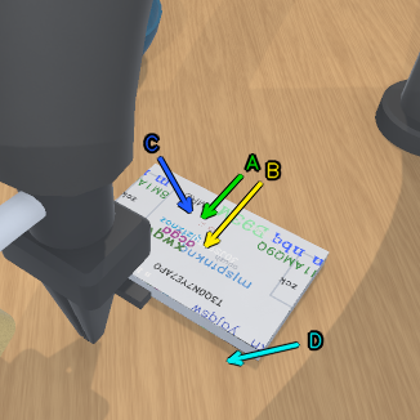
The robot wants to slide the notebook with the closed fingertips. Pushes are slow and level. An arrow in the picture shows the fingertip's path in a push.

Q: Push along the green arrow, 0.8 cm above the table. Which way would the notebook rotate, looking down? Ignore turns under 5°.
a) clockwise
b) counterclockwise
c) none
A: b
